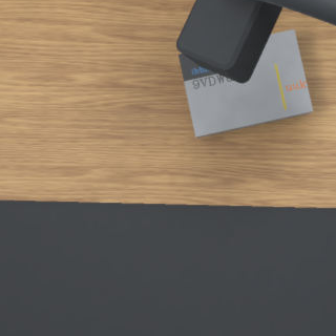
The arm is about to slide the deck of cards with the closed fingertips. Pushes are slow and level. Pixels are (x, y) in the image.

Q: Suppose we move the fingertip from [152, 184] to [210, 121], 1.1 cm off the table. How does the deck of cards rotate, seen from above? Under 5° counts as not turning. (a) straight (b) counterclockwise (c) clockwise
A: a
